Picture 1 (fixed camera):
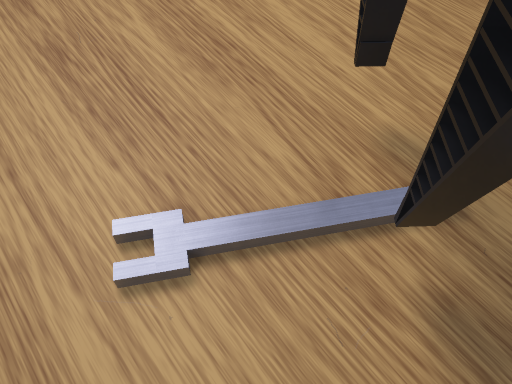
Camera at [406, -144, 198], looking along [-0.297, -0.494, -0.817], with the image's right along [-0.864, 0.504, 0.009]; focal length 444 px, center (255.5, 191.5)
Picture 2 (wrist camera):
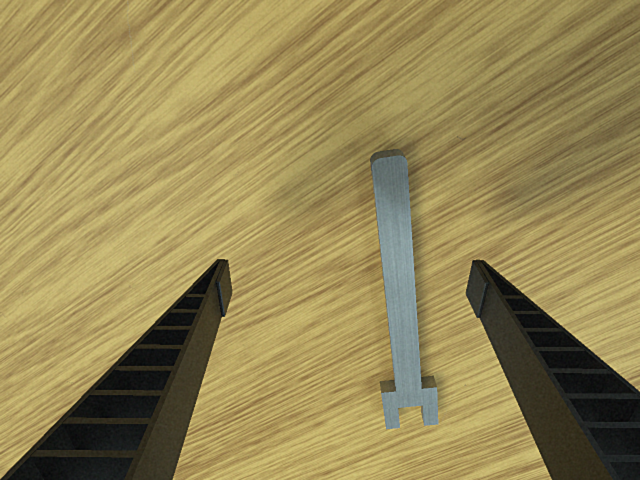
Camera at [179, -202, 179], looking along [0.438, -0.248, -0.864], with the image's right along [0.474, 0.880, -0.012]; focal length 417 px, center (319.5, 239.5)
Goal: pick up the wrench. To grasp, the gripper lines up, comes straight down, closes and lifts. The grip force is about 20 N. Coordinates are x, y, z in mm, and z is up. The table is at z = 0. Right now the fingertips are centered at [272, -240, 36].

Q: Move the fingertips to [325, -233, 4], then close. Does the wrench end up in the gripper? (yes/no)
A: yes
